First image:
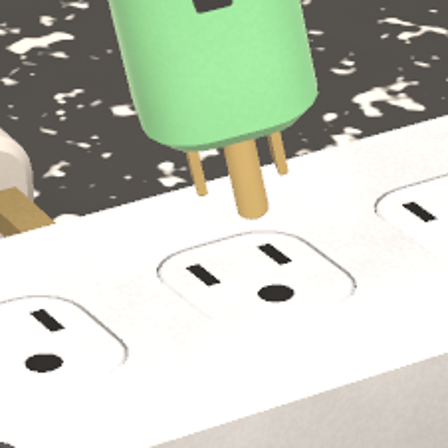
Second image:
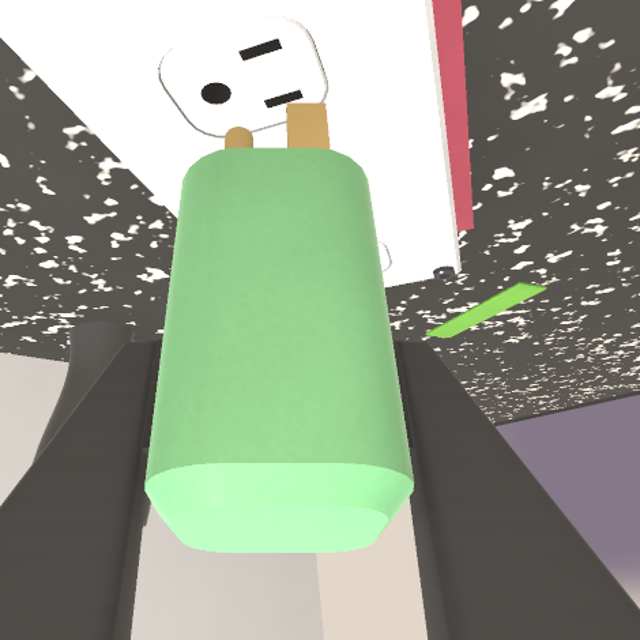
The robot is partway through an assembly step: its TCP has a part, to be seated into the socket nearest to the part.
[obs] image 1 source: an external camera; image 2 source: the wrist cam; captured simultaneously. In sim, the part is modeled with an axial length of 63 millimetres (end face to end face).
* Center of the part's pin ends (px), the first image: (246, 193)
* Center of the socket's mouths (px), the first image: (256, 277)
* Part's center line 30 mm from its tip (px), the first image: (208, 21)
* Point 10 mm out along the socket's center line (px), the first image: (254, 219)
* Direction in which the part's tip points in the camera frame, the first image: [0.14, 0.77, 0.62]
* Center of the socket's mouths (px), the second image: (245, 84)
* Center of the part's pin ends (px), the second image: (273, 135)
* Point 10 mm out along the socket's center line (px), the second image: (248, 127)
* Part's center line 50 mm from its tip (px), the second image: (277, 414)
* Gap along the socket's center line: 12.4 mm
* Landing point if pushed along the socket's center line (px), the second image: (268, 81)
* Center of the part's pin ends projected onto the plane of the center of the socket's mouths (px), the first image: (248, 265)

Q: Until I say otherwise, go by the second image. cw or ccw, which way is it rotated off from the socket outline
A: cw

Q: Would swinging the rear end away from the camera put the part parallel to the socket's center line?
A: Yes

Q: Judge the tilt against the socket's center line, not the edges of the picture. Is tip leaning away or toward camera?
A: away

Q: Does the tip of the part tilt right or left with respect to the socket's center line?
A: Right

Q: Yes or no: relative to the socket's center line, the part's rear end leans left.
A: Yes

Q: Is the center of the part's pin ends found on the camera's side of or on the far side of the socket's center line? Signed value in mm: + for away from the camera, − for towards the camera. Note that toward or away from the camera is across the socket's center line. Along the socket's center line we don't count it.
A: -0.2
